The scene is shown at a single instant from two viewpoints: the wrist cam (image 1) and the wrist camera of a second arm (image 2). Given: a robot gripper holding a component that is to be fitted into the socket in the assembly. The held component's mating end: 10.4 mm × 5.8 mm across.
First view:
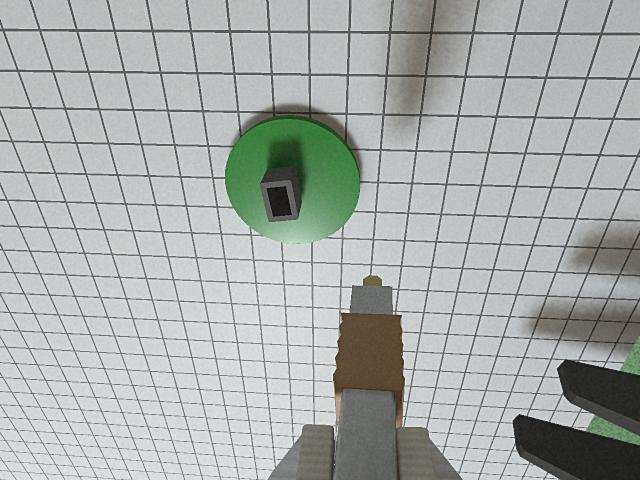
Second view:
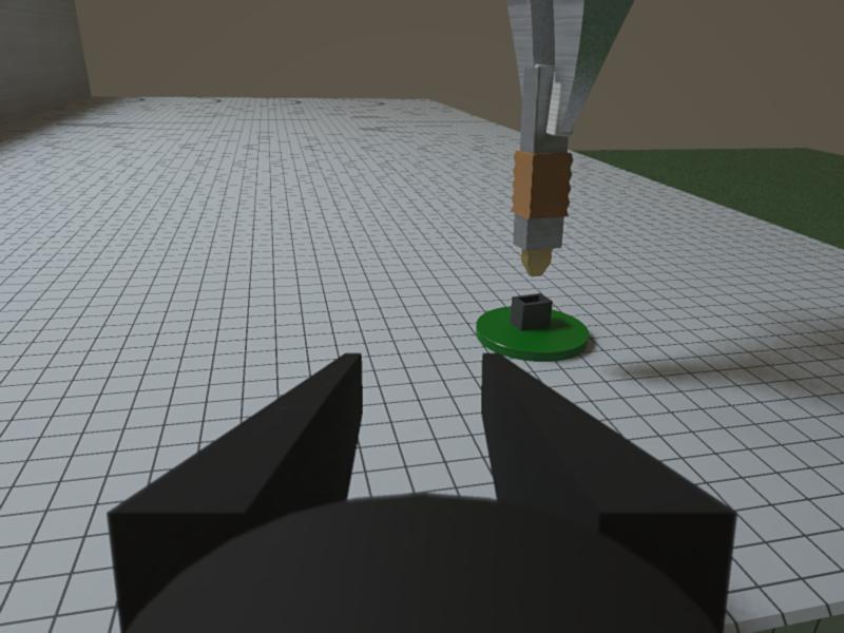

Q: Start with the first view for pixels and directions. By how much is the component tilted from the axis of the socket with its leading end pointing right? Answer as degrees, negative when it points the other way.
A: 3.3

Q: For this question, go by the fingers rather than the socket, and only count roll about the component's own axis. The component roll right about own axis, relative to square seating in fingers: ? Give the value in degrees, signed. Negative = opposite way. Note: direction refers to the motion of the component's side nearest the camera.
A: 0.0
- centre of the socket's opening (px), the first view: (279, 201)
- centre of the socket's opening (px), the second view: (532, 299)

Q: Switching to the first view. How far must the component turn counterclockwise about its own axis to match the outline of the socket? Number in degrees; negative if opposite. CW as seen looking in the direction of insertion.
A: 4.6

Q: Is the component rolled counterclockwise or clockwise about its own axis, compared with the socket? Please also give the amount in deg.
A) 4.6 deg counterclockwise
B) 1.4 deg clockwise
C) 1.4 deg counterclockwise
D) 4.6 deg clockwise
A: D
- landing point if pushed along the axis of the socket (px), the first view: (370, 240)
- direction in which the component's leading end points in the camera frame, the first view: [0.13, -0.54, 0.83]
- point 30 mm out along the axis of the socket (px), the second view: (538, 237)
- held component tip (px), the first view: (373, 280)
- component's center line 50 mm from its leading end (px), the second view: (543, 147)
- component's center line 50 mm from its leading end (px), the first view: (368, 415)
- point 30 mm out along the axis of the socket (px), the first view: (264, 246)
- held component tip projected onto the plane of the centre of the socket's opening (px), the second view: (529, 331)
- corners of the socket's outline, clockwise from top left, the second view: (517, 297), (539, 295), (547, 300), (525, 303)
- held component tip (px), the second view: (535, 275)

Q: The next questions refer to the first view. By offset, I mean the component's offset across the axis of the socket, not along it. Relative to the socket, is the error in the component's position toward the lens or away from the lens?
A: Away from the lens

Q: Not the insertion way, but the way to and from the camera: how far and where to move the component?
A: 12.0 mm closer to the camera

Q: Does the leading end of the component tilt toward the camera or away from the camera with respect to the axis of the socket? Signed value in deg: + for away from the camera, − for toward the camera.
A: -1.0

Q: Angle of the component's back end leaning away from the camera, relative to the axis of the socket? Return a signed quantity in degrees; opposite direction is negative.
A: 1.0
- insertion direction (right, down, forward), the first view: [0.07, -0.53, 0.85]

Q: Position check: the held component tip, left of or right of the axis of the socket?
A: right

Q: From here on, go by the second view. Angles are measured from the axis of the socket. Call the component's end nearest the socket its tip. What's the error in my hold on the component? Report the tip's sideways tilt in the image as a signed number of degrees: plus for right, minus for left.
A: 2.1°

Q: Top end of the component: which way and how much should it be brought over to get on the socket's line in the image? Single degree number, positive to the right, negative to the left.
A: 2.1°
